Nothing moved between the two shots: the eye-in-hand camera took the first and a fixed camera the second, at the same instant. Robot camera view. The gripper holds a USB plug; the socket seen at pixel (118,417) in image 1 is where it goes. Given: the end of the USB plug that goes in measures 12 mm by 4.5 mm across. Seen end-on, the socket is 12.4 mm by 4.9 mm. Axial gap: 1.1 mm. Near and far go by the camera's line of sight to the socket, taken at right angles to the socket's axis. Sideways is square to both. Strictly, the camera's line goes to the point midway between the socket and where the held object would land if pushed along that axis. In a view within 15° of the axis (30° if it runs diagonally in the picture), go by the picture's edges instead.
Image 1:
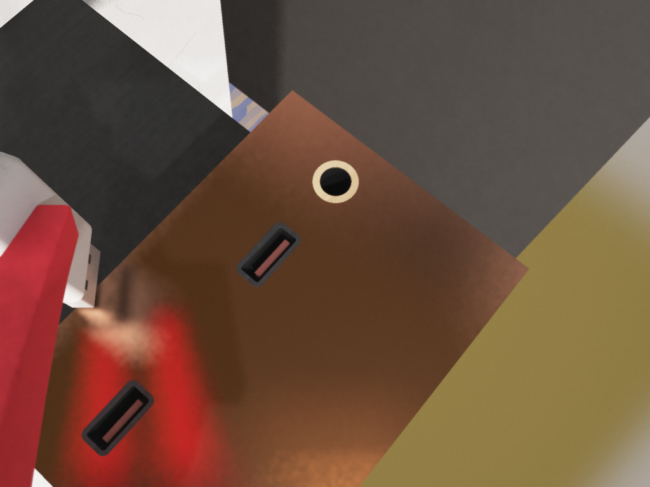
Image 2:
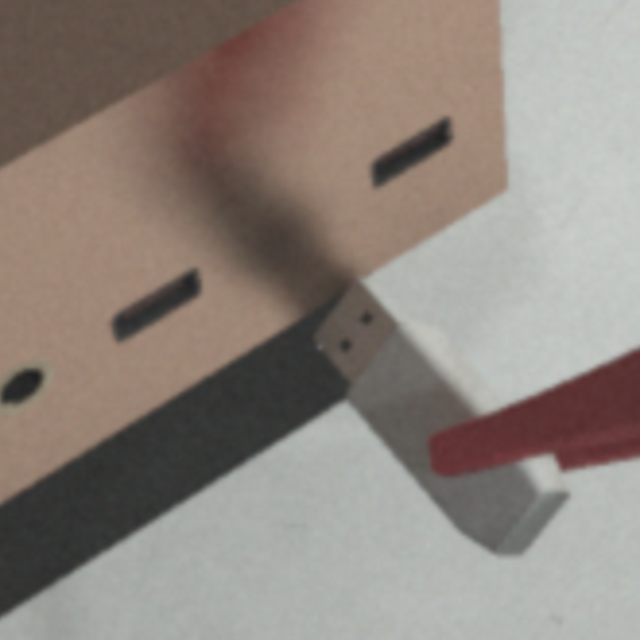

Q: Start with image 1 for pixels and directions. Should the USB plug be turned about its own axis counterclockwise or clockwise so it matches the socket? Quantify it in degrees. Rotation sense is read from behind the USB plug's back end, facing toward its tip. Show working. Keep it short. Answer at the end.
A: Across its tip, its midline runs from (83, 307) to (90, 251)
Matched to the socket, that would run from (64, 301) to (108, 257)
So it's rolled about 40° counterclockwise
Final answer: clockwise, 40°
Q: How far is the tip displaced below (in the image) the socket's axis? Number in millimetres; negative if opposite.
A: -21.6
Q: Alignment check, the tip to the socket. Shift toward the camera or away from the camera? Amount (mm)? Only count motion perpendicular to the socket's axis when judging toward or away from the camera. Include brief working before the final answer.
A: Image 1: tip at (86, 279), socket at (118, 417)
Image 2: tip at (342, 308), socket at (411, 152)
Let g be the gap along the axis, d the offset away from image 1's camera, and s the offset downward in image 1
s ≈ -21.6 mm
In image 1 it looks 12.2 mm out along the axis: 0.31 g + 0.92 d + 0.25 s = 12.2
In image 2 it looks 9.7 mm out along the axis: 0.85 g + 0.53 d + 0.05 s = 9.7
Solving: g = 1.0 mm, d = 18.8 mm
Final answer: toward, 18.8 mm
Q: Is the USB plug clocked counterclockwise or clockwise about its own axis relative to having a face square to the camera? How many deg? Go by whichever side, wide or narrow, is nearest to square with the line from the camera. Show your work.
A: Across its tip, its midline runs from (83, 307) to (90, 251)
Square to the camera, that would run from (67, 303) to (105, 255)
So it's rolled about 34° counterclockwise
Final answer: counterclockwise, 34°
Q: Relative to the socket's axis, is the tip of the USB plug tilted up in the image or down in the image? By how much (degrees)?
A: 0°
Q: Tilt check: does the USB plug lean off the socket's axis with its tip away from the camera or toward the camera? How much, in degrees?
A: 0°
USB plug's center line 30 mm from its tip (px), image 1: (16, 229)
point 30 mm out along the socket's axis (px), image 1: (52, 408)
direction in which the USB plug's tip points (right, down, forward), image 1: [0.00, 0.31, 0.95]
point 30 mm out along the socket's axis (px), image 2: (539, 286)
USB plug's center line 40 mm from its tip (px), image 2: (505, 493)
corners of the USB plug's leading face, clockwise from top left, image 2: (357, 276), (375, 279), (328, 340), (310, 337)
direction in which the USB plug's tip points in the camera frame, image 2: [-0.59, -0.61, 0.53]
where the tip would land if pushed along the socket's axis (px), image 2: (338, 303)
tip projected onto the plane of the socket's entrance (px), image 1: (88, 280)
